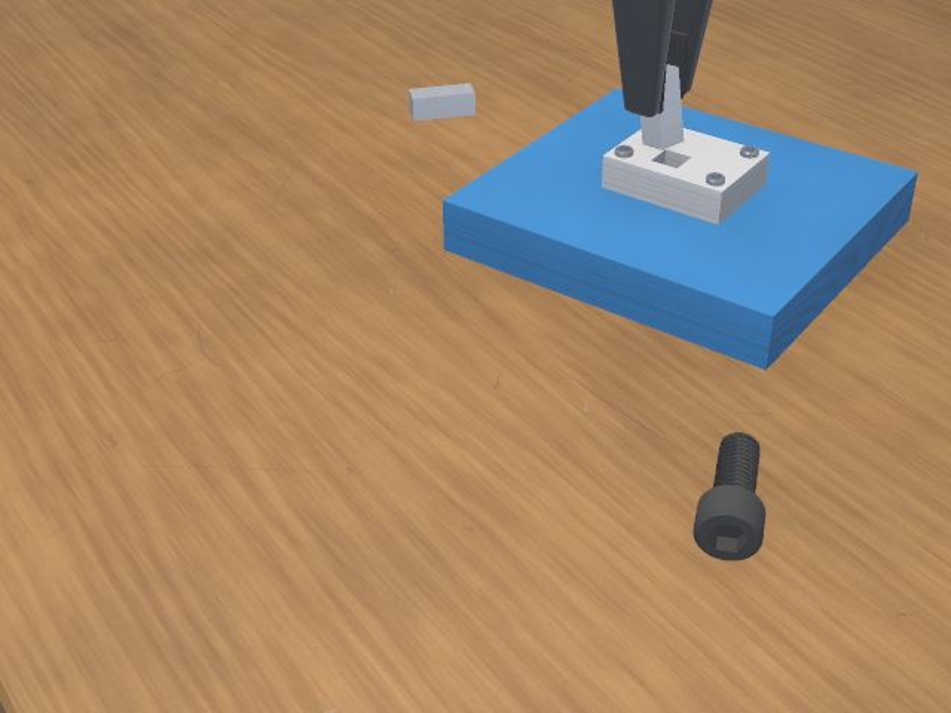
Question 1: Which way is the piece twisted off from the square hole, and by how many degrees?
Clockwise, 17°
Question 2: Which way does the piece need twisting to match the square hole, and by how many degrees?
Counterclockwise, 17°
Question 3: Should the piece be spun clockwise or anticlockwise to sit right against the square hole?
anticlockwise
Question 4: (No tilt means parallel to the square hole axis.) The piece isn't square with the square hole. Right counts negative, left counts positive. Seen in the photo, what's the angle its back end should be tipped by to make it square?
-9°
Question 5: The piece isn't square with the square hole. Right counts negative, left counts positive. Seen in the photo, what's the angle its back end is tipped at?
9°
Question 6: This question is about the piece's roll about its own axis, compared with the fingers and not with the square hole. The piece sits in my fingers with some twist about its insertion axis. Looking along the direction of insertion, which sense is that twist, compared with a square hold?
Clockwise
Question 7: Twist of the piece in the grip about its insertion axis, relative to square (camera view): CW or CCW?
CW
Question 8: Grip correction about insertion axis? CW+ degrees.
-17°
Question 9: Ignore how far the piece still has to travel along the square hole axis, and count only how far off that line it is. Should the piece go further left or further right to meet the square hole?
right
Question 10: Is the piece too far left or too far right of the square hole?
left
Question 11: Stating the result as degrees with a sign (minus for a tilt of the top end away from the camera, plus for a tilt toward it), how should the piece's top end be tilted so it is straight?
+5°
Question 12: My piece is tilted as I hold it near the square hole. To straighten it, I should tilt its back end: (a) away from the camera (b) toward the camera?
b
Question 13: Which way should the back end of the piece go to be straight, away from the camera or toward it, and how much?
Toward the camera, 5 degrees.
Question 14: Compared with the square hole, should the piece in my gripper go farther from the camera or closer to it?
It should go closer to the camera.
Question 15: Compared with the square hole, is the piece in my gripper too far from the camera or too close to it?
It's too far from the camera.
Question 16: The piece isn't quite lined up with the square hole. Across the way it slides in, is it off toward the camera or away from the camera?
away
